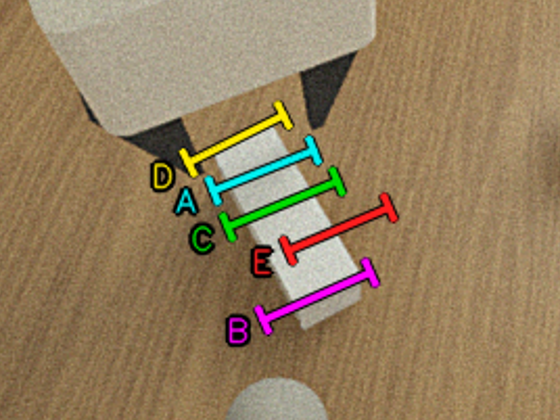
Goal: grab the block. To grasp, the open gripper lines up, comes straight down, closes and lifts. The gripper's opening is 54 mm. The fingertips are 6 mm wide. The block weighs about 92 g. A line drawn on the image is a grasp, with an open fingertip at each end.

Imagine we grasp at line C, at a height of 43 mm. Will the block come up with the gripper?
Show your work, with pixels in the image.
Open fingertips: (227, 227) and (337, 181)
Way in: clear.
Between the pads: nothing. They close 8 mm short of it.
Answer: No
